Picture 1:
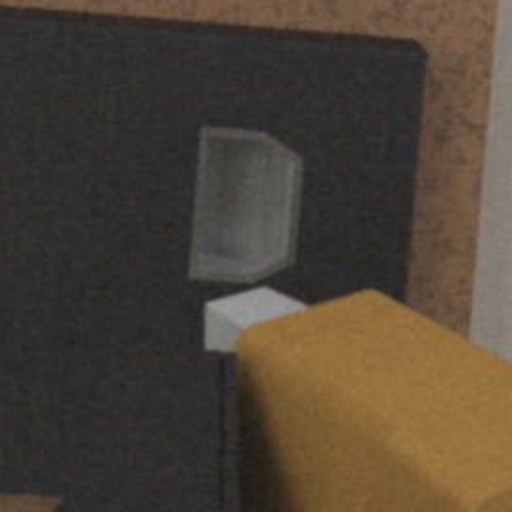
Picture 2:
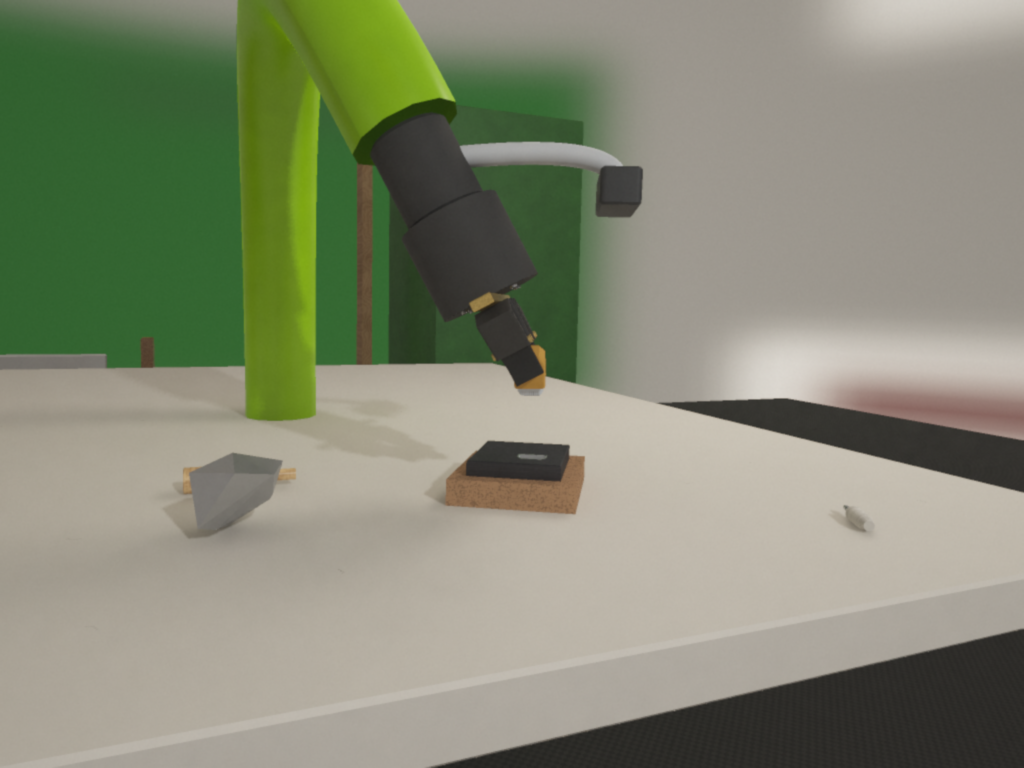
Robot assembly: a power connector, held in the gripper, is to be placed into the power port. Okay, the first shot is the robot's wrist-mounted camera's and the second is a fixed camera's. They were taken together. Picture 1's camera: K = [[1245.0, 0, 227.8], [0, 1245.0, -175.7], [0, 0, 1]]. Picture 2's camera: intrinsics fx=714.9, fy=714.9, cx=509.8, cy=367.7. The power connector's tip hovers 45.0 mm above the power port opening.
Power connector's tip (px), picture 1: (252, 379)
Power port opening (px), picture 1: (246, 206)
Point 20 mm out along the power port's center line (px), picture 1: (249, 262)
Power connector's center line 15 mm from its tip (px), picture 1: (356, 452)
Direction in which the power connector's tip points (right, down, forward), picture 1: [-0.56, -0.04, 0.83]
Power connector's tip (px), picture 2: (530, 390)
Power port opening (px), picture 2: (531, 456)
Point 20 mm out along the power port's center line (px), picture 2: (532, 427)
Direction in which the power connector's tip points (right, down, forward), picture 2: [0.06, 0.77, 0.63]
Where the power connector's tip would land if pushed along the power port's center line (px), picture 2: (529, 456)
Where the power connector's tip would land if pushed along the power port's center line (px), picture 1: (245, 221)

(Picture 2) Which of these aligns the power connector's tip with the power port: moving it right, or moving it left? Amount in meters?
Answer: 0.002 m right

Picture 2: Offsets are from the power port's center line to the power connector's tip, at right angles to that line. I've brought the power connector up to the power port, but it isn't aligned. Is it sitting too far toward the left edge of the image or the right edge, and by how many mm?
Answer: The left edge, 2 mm

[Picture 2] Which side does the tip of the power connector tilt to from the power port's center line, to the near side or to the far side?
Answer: Far side

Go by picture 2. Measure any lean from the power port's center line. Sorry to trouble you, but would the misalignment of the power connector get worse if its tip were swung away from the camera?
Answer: Yes

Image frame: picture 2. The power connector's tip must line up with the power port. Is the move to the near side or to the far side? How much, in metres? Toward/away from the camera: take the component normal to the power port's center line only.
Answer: 0.000 m

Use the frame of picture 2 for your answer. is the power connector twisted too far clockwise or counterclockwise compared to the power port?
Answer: counterclockwise

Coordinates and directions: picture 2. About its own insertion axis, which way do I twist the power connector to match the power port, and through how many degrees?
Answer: Clockwise, through 5 degrees.

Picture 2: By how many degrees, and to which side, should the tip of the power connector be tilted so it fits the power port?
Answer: 3° to the left

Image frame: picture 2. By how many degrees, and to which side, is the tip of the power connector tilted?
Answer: 3° to the right

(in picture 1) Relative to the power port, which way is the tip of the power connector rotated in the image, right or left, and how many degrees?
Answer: Left, 34 degrees

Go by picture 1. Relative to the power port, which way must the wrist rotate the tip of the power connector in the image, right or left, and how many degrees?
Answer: Right, 34 degrees

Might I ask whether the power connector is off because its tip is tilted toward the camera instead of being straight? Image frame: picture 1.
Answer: Yes

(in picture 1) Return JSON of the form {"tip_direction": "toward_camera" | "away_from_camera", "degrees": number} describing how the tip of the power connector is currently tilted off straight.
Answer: {"tip_direction": "toward_camera", "degrees": 4}
